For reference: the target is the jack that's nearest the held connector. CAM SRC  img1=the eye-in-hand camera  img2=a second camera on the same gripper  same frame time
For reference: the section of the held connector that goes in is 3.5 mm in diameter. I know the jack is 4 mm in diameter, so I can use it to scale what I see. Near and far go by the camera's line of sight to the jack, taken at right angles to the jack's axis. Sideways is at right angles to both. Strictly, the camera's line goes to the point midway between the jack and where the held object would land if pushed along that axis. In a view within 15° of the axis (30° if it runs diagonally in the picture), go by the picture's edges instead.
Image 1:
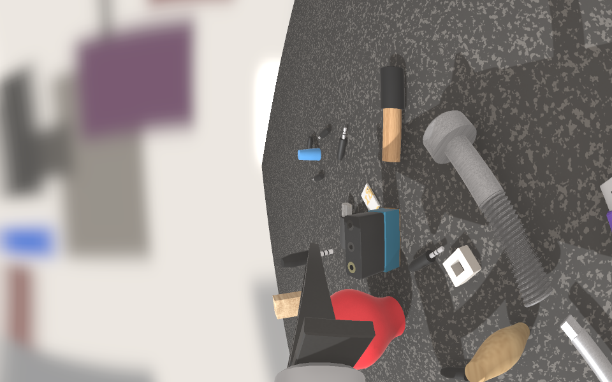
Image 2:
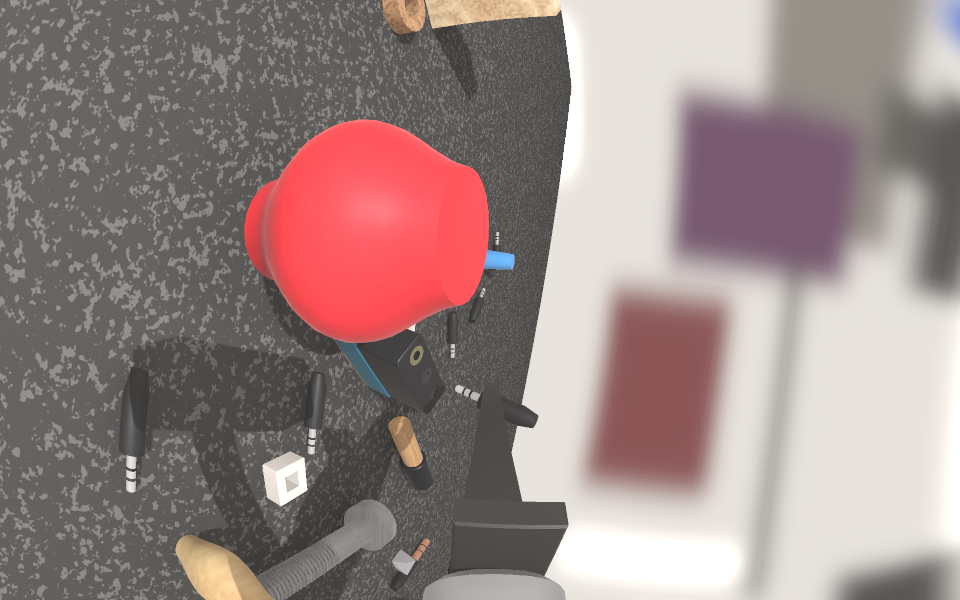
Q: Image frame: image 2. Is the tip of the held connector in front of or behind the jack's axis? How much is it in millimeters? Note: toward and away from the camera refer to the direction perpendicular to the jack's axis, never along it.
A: 0.3 mm behind

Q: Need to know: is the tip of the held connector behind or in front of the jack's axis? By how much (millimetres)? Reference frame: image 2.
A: 0.3 mm behind
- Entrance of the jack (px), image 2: (426, 375)
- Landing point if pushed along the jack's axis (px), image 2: (427, 374)

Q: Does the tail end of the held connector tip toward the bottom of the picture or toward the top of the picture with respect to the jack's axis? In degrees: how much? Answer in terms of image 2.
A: 0°
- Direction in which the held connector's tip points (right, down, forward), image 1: [0.87, -0.07, 0.49]
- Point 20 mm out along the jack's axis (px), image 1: (329, 252)
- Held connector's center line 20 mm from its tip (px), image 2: (494, 404)
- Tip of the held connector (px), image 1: (332, 251)
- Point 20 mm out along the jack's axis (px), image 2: (461, 391)
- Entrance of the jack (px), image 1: (351, 246)
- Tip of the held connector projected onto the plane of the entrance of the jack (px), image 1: (350, 246)
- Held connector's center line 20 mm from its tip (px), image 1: (308, 256)
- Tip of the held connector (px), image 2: (456, 387)

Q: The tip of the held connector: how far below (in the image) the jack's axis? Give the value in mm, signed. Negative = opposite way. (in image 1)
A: -0.3
